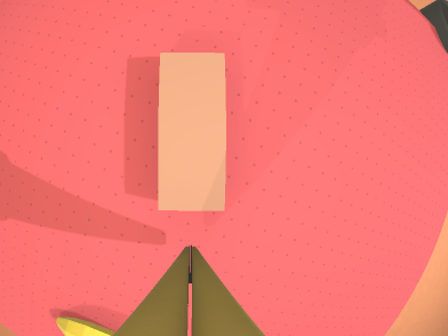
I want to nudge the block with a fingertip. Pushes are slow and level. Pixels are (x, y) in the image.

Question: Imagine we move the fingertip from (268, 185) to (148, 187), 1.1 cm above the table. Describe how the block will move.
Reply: It slides, and turns clockwise by about 45° (seen from above).
